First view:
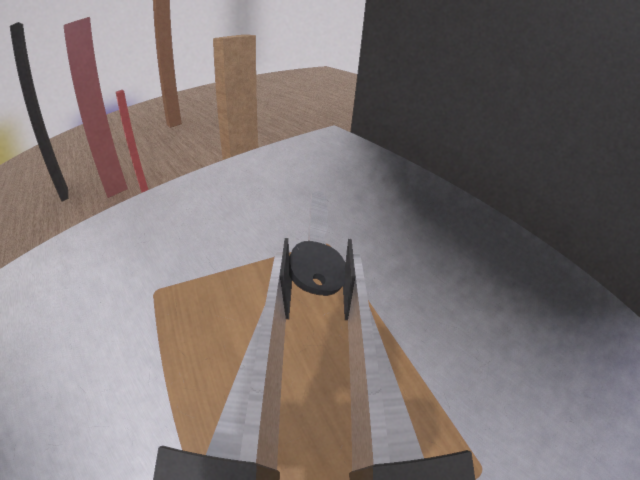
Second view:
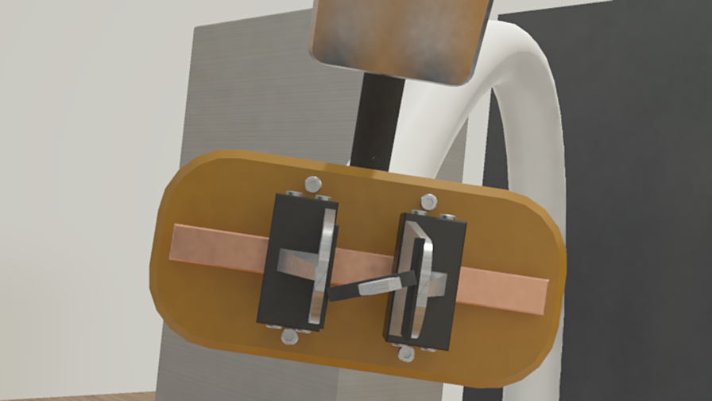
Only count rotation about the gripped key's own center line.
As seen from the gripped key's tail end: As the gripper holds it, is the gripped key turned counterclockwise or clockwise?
Clockwise
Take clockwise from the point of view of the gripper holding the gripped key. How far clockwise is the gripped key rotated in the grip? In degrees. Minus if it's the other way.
20
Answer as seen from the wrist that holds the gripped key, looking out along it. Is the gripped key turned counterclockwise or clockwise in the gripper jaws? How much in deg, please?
Clockwise, 20°
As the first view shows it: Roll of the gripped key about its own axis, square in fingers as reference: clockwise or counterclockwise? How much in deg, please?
Clockwise, 20°
